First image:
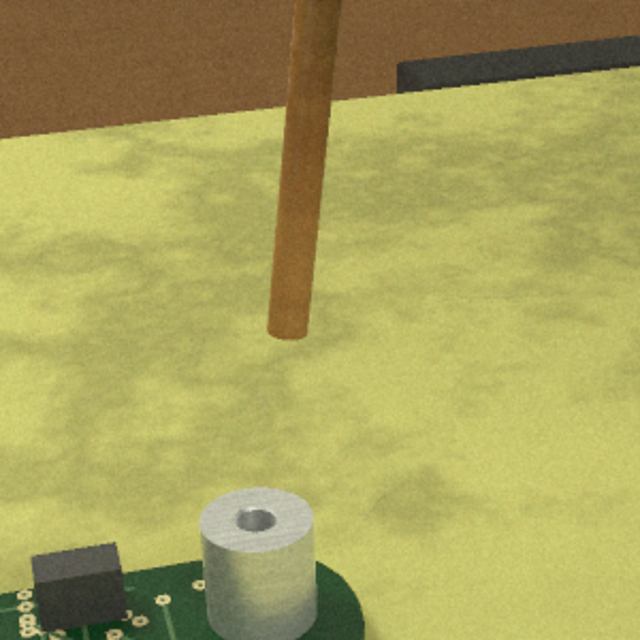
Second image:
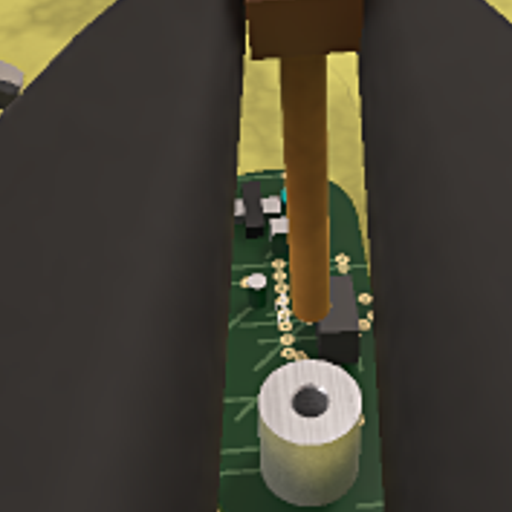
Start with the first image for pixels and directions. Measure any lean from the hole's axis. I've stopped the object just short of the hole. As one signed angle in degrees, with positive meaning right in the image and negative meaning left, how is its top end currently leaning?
7°
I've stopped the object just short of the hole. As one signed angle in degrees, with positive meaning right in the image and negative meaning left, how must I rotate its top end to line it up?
-7°
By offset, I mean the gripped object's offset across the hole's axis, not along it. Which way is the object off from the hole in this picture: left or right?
right
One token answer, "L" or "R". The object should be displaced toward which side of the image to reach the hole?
L
